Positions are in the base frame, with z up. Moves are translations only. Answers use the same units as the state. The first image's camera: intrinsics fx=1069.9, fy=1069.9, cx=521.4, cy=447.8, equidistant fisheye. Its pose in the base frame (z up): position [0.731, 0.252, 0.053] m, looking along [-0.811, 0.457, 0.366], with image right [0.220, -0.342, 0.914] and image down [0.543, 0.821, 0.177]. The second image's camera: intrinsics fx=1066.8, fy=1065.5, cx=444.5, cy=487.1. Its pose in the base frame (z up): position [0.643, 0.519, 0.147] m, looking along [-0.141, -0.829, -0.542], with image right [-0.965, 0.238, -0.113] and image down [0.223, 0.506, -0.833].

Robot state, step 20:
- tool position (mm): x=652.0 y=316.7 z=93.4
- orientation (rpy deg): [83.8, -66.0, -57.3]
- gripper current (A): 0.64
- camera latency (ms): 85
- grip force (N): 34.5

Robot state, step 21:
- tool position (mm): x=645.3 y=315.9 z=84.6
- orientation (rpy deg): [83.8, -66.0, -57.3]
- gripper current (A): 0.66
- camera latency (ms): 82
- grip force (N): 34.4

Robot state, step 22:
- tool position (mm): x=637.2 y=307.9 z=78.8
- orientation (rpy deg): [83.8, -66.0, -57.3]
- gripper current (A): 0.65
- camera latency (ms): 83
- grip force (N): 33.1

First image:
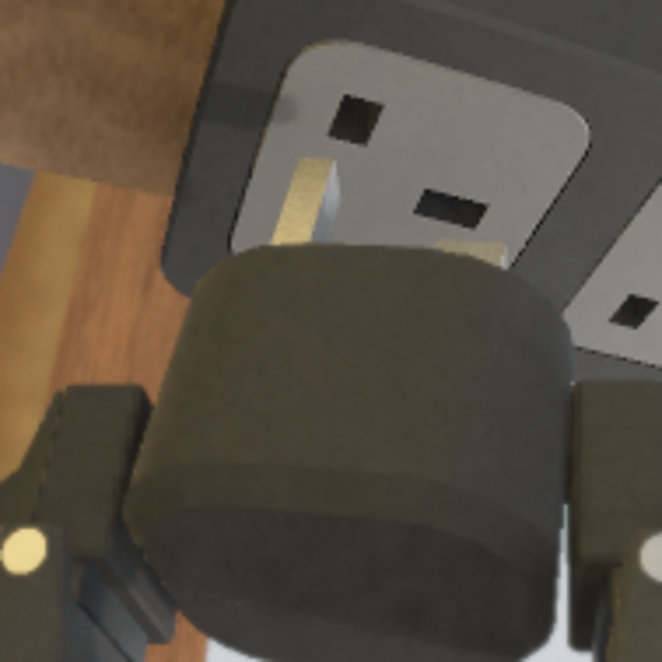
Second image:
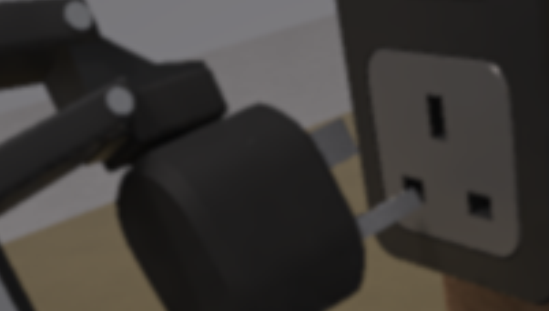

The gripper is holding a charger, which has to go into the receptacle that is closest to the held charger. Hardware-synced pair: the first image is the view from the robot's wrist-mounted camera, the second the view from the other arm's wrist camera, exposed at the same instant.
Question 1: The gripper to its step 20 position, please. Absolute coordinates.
x=652.0 y=316.7 z=93.4
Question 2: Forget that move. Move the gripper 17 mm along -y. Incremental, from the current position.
x=0.0 y=-17.0 z=0.0
